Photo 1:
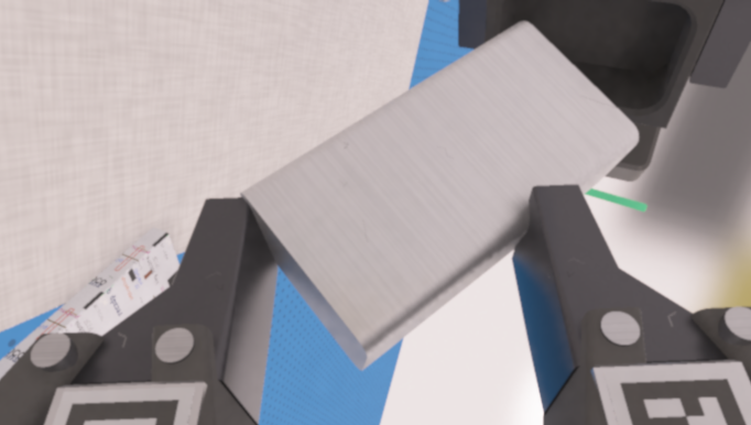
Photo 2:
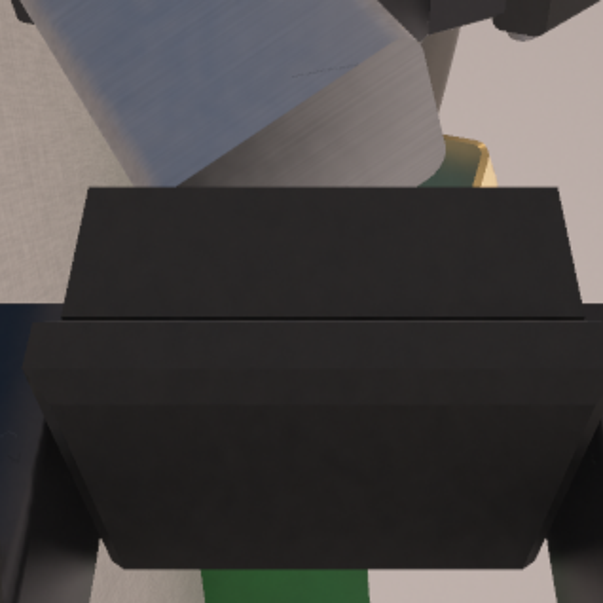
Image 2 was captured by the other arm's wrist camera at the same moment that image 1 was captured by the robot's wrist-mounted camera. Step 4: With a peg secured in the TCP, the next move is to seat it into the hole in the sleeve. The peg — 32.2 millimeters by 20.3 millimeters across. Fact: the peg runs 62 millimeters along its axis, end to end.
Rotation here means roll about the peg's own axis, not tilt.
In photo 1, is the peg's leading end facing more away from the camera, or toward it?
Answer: away
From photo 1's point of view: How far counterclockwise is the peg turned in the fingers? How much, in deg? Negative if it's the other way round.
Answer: -12.1
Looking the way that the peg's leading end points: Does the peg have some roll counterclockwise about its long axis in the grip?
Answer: no
